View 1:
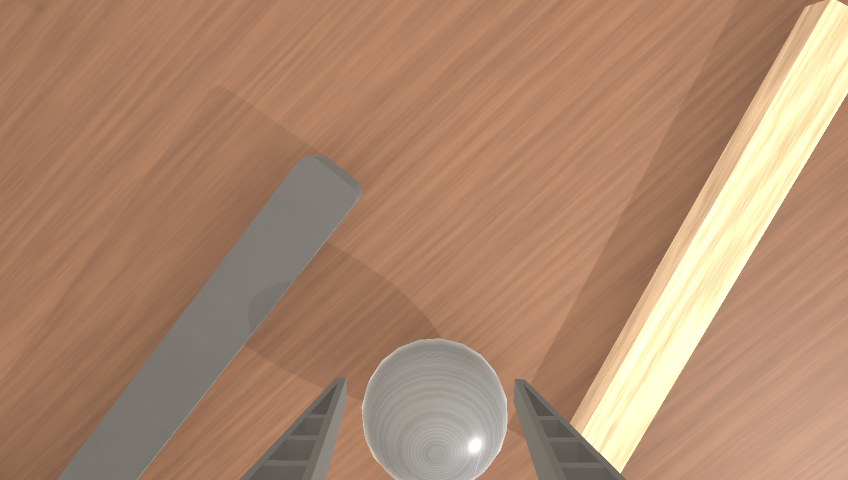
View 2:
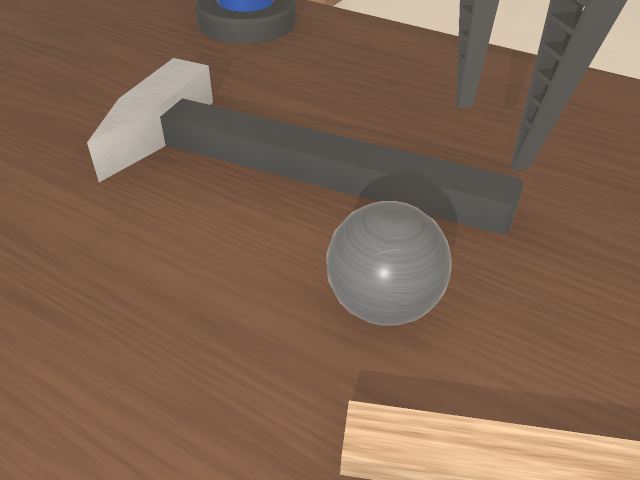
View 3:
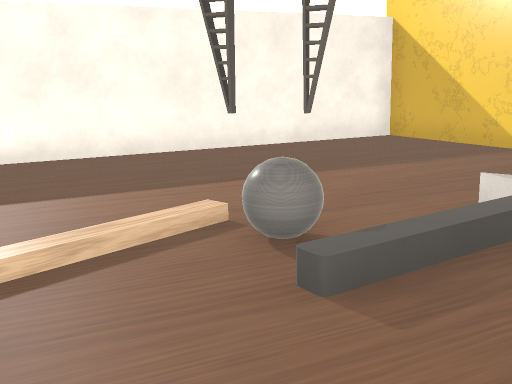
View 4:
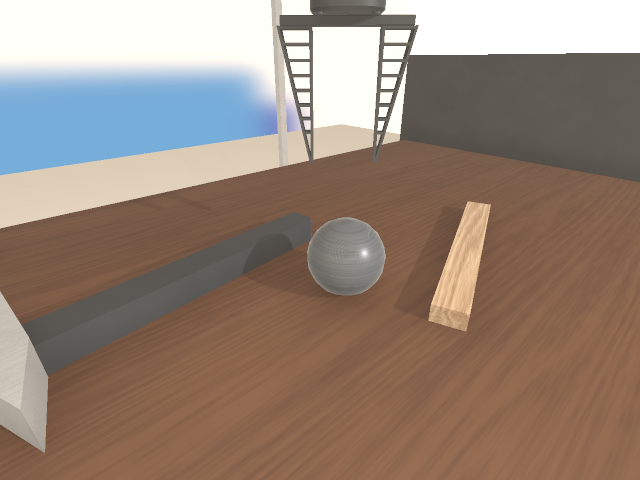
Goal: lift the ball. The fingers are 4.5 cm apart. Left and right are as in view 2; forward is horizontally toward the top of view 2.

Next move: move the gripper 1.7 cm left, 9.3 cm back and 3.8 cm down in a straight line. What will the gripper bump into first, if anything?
Nothing
